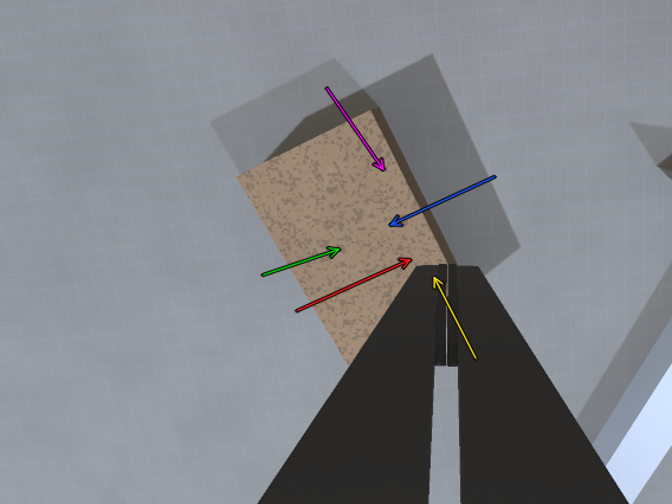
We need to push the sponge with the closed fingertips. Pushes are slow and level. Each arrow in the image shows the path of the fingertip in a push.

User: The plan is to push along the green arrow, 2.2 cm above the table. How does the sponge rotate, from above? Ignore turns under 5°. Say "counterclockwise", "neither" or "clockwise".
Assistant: neither
